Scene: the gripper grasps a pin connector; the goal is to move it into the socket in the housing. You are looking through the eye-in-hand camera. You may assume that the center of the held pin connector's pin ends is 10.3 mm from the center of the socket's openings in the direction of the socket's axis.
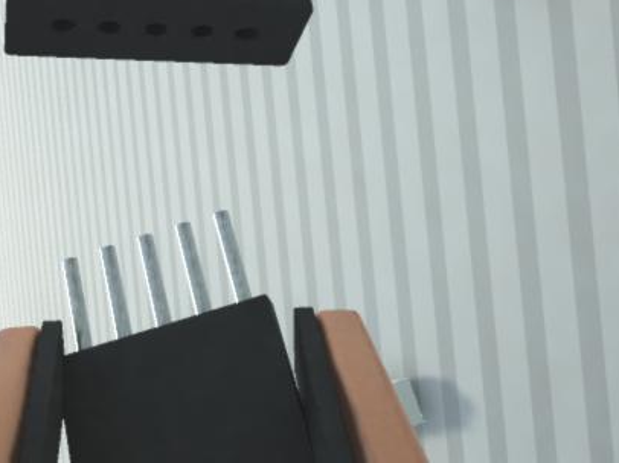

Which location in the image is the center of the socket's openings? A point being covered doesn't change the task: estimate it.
[156, 31]
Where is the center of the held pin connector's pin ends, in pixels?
[144, 236]
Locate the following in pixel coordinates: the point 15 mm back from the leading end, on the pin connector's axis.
[172, 362]
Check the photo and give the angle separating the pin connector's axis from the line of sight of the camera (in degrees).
74
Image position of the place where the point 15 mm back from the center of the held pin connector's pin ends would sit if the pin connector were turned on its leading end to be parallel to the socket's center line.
[149, 363]
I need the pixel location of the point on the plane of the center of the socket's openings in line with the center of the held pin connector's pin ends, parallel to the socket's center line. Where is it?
[142, 161]
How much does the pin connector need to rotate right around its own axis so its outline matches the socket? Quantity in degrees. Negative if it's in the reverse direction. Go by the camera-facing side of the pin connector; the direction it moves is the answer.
22
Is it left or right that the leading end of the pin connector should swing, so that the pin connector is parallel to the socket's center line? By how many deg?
11 degrees right
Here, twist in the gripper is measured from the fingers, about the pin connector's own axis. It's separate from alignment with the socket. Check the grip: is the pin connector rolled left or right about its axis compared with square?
Left
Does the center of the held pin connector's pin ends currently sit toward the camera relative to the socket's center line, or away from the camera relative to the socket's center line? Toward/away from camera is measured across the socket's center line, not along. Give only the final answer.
Away
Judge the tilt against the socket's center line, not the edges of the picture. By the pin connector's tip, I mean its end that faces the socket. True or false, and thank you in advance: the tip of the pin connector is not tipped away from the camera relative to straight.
True
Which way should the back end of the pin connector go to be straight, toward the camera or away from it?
Toward the camera, by 5°.
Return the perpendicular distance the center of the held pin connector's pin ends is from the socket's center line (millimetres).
32
